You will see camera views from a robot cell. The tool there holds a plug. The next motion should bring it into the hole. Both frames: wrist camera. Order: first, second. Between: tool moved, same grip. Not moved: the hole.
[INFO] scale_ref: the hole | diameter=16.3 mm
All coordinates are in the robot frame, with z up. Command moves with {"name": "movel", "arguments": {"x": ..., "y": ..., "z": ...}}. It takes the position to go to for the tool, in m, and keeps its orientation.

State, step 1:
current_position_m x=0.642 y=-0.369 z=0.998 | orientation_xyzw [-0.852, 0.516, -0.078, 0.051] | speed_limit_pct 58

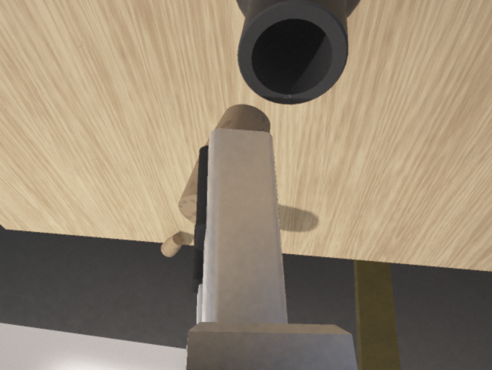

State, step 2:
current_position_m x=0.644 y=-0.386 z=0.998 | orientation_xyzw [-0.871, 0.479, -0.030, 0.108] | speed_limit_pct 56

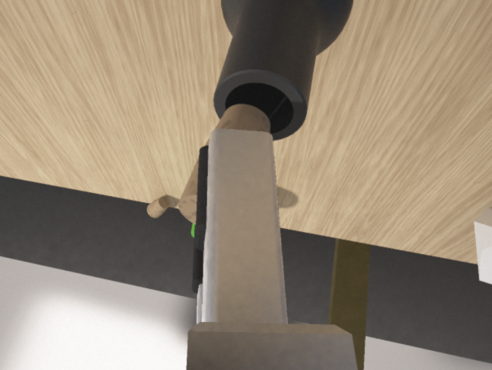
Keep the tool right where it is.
{"name": "movel", "arguments": {"x": 0.644, "y": -0.386, "z": 0.998}}
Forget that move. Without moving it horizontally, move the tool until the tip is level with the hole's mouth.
{"name": "movel", "arguments": {"x": 0.644, "y": -0.386, "z": 0.996}}
